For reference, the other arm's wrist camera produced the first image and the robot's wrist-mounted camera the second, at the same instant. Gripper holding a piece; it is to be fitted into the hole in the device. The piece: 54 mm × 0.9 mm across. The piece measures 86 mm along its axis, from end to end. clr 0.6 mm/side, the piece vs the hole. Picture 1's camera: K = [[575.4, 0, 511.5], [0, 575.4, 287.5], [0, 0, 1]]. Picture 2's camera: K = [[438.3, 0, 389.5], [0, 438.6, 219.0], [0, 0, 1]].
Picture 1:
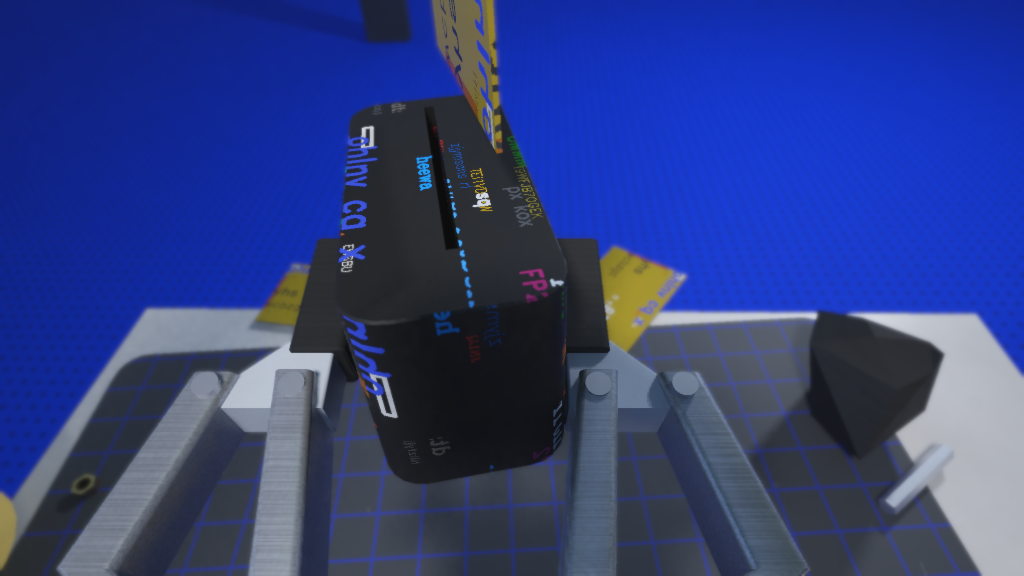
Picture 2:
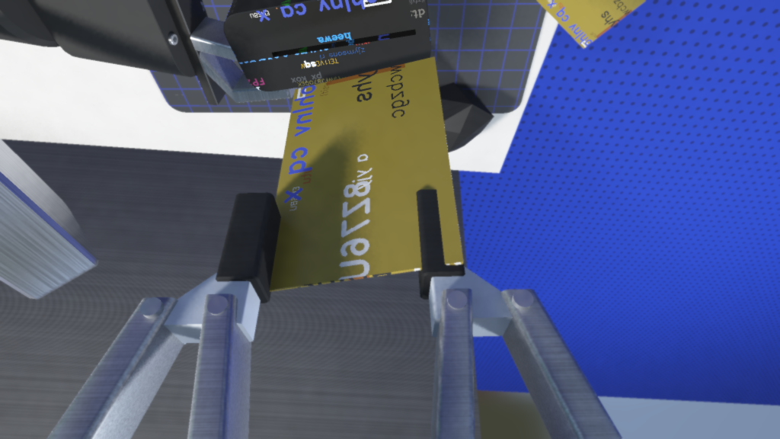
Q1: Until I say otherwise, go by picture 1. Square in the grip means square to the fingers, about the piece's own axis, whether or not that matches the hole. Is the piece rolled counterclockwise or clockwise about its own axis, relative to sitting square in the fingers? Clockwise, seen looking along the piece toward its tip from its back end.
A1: Counterclockwise
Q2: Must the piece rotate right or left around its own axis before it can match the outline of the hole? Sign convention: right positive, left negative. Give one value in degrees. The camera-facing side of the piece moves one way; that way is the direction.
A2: -5
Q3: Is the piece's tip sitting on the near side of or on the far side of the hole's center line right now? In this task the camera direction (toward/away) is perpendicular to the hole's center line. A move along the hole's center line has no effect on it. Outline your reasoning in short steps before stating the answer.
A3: Picture 1: tip at (464, 89), hole at (438, 164)
Picture 2: tip at (362, 74), hole at (342, 43)
Let g be the gap along the axis, d the offset away from picture 1's camera, and s the offset to the right in picture 1
s ≈ 6.4 mm
In picture 1 it looks 12.9 mm out along the axis: 0.89 g + 0.46 d - 0.01 s = 12.9
In picture 2 it looks 8.3 mm across the axis (right is positive): 0.96 d + 0.27 s = 8.3
Solving: g = 11.0 mm, d = 6.8 mm
Answer: Far side
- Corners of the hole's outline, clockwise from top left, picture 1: (423, 107), (433, 106), (459, 247), (445, 249)
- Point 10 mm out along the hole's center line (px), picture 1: (431, 113)
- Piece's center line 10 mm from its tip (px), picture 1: (458, 33)
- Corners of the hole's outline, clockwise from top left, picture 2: (271, 52), (414, 29), (415, 34), (273, 57)
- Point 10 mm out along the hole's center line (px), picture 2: (341, 59)
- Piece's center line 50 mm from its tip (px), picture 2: (360, 173)
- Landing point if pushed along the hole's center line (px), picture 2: (363, 56)
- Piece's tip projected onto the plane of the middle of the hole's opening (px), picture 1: (469, 144)
